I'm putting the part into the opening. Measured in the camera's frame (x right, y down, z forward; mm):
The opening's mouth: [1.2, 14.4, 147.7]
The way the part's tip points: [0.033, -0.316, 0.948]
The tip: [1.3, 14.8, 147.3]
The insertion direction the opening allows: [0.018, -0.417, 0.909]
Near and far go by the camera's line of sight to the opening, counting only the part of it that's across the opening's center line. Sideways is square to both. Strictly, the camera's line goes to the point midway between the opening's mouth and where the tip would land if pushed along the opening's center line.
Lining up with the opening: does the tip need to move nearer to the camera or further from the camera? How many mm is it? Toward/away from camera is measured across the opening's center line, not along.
0.2 mm nearer

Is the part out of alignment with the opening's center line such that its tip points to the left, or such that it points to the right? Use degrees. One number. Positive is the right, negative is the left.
1

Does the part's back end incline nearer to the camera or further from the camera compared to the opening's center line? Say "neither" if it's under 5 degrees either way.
nearer
